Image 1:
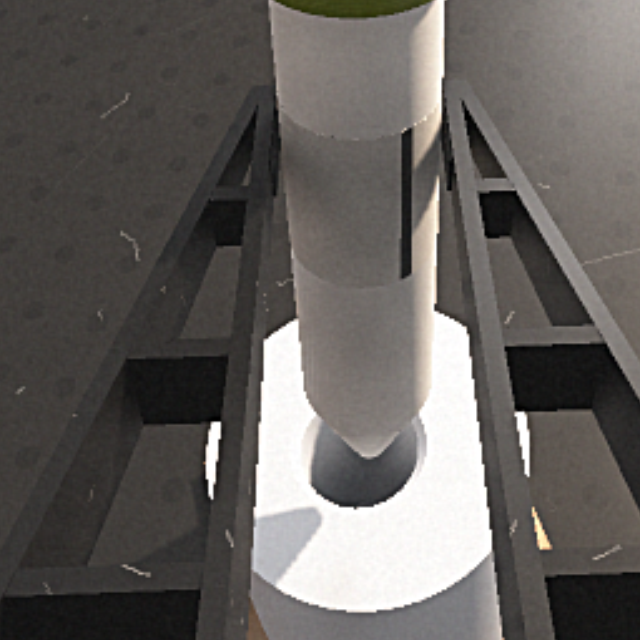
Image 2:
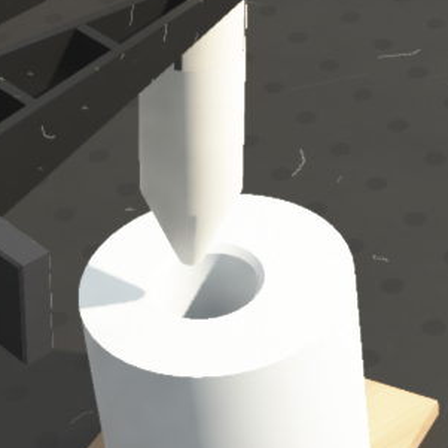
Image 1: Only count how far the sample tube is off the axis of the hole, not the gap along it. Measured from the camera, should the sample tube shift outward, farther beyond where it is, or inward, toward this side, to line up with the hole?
Outward
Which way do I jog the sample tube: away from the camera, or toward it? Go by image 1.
away
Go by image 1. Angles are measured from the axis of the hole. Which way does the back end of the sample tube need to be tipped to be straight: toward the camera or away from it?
The back end needs to be tipped toward the camera.
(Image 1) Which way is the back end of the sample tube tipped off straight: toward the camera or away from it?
The back end is tipped away from the camera.
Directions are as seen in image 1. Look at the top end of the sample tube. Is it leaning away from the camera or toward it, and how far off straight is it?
Away from the camera, 5 degrees
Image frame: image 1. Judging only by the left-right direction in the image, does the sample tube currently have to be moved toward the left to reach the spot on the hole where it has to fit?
Yes
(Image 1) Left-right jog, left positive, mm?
2.1 mm
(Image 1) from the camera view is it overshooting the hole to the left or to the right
to the right
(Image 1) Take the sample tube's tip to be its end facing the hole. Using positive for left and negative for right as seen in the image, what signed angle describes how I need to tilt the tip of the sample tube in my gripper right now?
-5°
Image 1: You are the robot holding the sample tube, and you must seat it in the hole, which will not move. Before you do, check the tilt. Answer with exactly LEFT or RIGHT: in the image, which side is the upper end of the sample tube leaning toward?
RIGHT
